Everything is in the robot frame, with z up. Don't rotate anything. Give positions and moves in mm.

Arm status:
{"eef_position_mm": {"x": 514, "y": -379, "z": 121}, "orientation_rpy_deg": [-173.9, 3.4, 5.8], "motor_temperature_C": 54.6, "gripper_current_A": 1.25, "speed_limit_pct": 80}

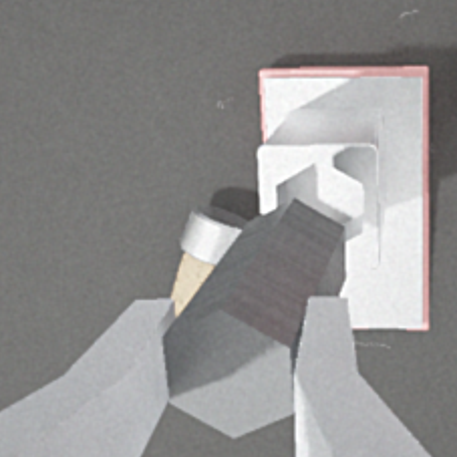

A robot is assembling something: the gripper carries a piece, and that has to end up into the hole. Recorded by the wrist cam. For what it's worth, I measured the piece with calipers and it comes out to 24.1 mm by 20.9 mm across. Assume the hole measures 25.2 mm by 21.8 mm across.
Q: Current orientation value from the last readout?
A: [-173.9, 3.4, 5.8]
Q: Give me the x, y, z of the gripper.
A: {"x": 514, "y": -379, "z": 121}
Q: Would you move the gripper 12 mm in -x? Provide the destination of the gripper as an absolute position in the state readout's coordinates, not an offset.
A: {"x": 502, "y": -379, "z": 121}
